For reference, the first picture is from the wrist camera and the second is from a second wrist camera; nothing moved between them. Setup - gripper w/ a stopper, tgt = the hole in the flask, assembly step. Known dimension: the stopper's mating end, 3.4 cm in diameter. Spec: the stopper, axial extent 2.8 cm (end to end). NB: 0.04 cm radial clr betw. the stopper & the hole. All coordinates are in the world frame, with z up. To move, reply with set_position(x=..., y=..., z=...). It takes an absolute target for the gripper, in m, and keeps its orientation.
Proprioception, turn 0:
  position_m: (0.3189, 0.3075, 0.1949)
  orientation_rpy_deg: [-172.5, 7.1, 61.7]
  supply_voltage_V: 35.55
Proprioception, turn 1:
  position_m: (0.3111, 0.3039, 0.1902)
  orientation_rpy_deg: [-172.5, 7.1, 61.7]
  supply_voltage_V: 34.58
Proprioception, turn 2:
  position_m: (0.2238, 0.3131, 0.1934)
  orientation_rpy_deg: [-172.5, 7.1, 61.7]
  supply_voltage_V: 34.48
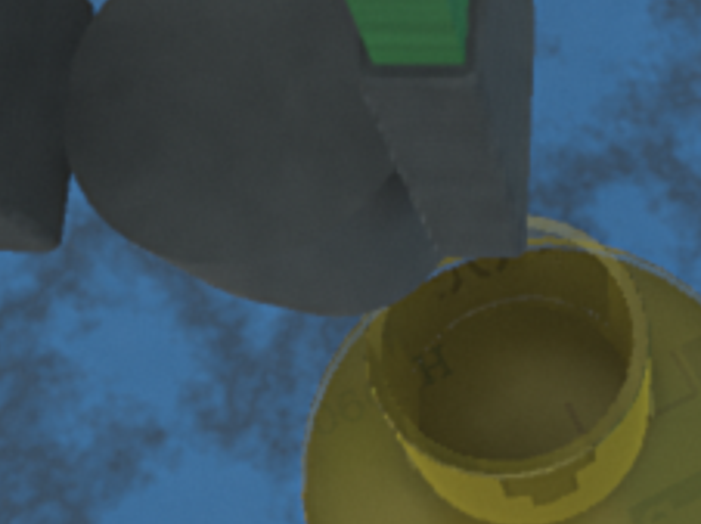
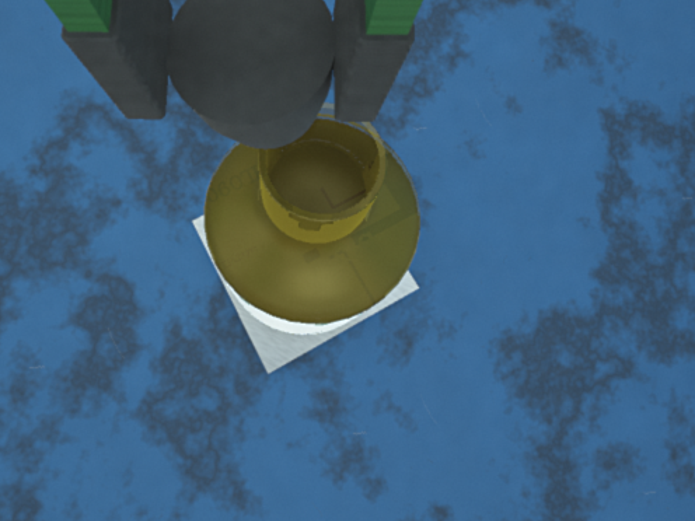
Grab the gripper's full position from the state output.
(0.2238, 0.3131, 0.1934)
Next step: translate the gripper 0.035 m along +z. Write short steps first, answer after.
Now at (0.2238, 0.3131, 0.1934)
Move by (0.0000, 0.0000, 0.0350)
x: 0.2238 + 0.0000 = 0.2238
y: 0.3131 + 0.0000 = 0.3131
z: 0.1934 + 0.0350 = 0.2284
=> set_position(x=0.2238, y=0.3131, z=0.2284)
